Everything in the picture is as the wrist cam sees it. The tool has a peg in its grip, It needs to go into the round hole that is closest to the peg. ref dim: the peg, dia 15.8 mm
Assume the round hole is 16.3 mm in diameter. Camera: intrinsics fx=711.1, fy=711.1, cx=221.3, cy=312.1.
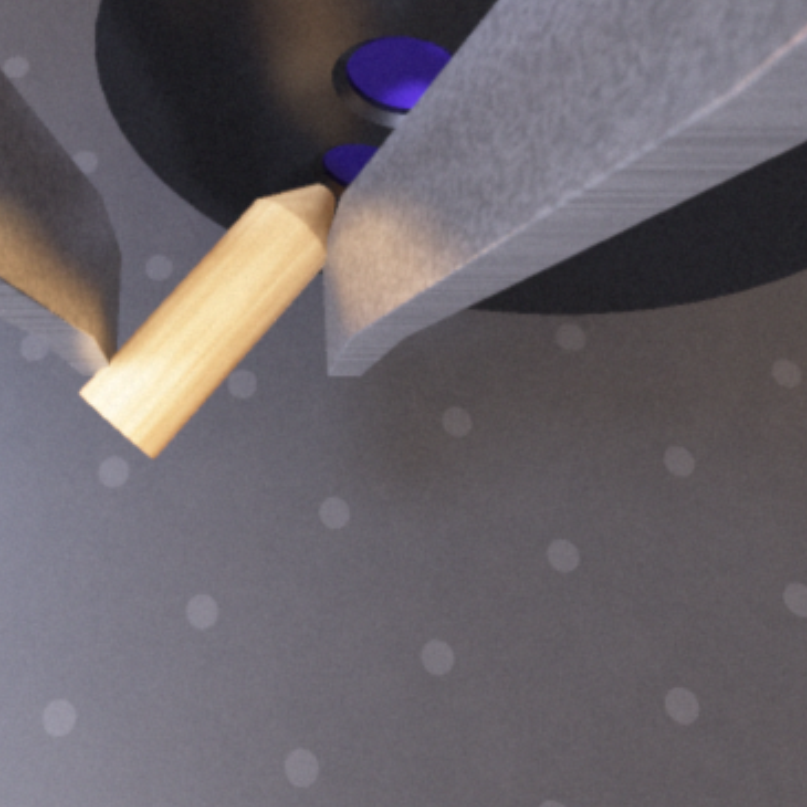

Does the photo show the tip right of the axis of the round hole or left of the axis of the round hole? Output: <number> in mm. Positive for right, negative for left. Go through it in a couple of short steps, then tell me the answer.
Tip at (325, 194), round hole at (366, 177)
Gap along the axis ≈ 5.2 mm
Pushed straight in, it lands at (332, 168)
Its miss has a component of 35.2 px left
Scale that way ≈ 5.76 px/mm
Offset = 35.2 / 5.76 = 6.1 mm
So: -6.1
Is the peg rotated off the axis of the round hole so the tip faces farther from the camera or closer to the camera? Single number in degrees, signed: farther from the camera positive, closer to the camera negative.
-1
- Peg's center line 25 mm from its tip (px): (230, 299)
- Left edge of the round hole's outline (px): (320, 166)
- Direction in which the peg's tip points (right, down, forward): [0.66, -0.73, 0.19]
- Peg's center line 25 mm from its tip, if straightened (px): (288, 327)
